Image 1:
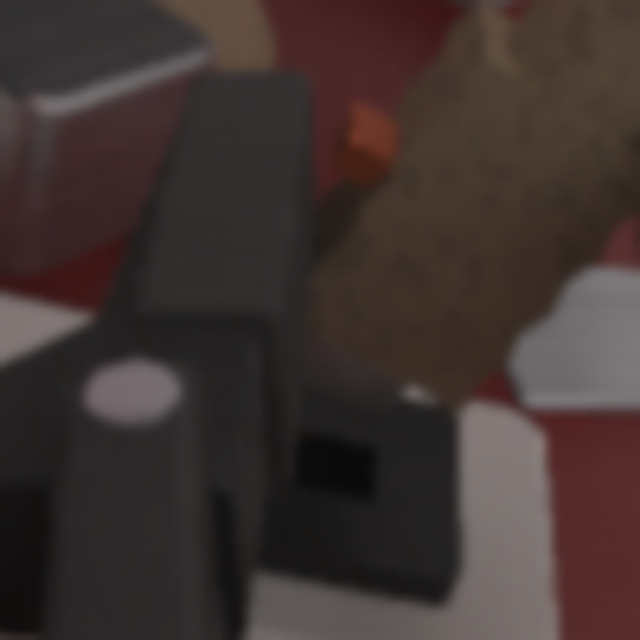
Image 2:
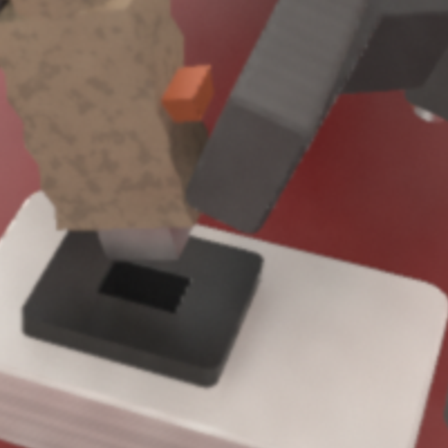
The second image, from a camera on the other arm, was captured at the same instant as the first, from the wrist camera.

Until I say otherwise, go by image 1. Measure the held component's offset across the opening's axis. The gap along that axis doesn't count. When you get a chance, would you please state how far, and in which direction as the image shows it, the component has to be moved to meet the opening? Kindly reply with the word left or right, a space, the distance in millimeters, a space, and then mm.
right 0.8 mm
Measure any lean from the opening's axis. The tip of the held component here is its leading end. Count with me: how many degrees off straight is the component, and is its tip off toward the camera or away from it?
3.6 degrees, toward the camera.
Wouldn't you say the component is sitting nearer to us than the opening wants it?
No
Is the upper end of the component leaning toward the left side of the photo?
No
